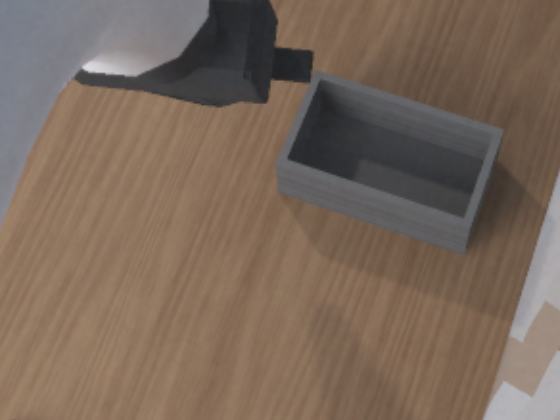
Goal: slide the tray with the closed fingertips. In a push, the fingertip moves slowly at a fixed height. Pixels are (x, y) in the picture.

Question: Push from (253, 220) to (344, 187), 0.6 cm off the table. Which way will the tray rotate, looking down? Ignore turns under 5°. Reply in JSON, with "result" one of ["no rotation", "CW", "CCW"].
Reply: {"result": "CW"}
